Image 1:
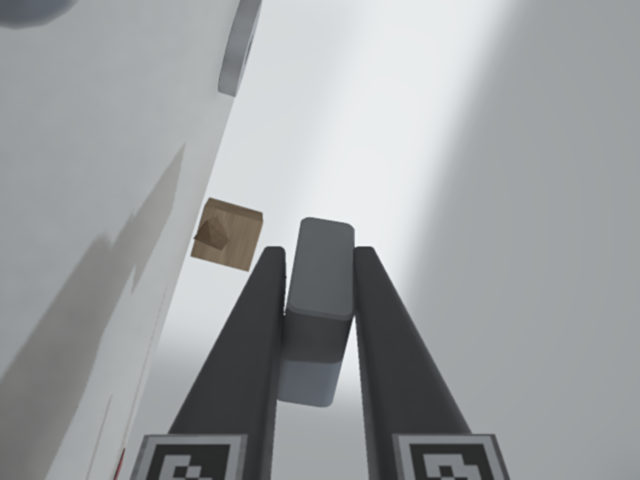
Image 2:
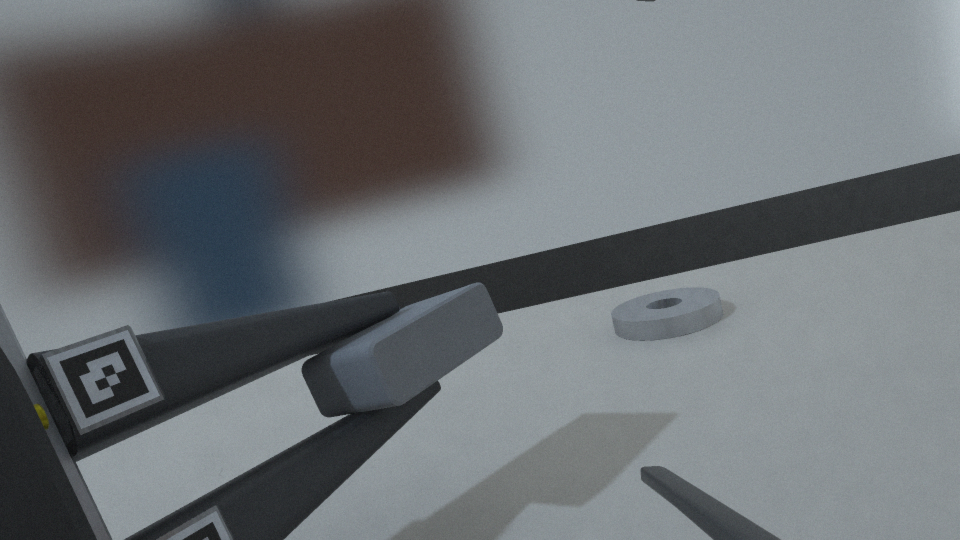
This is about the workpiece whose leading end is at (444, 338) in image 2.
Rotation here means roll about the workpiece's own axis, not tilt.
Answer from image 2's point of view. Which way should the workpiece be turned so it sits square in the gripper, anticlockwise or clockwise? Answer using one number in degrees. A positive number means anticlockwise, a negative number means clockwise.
-4
